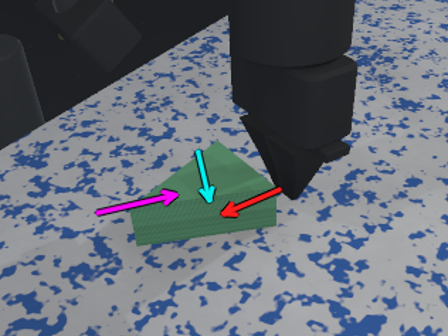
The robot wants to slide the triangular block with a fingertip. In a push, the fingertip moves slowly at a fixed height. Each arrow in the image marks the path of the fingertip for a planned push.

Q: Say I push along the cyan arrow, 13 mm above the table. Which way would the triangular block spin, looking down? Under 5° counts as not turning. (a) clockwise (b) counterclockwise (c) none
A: a
